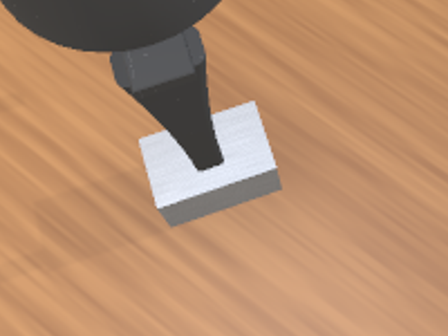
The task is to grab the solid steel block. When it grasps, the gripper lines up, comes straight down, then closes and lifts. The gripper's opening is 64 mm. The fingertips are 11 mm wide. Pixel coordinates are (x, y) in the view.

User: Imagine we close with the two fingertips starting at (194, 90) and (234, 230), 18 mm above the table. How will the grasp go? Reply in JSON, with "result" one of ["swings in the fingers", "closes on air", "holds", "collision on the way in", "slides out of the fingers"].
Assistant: {"result": "holds"}
